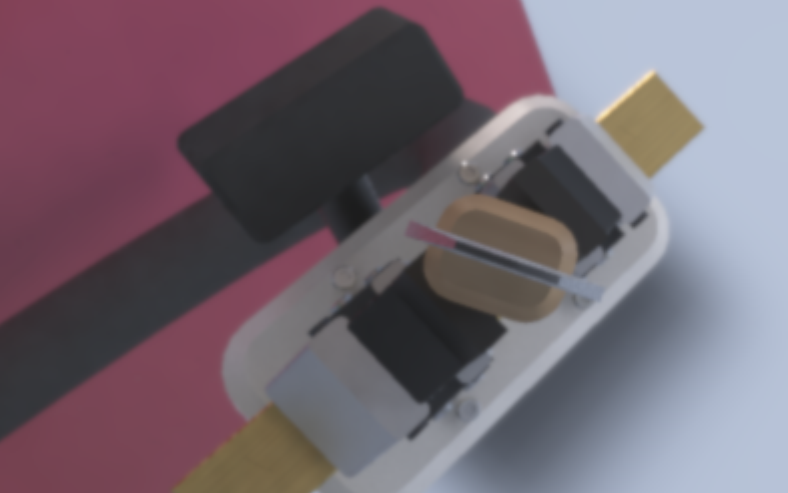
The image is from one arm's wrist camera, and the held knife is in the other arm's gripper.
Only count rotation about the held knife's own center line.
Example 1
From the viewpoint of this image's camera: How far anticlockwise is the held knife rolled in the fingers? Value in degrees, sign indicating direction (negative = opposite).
27
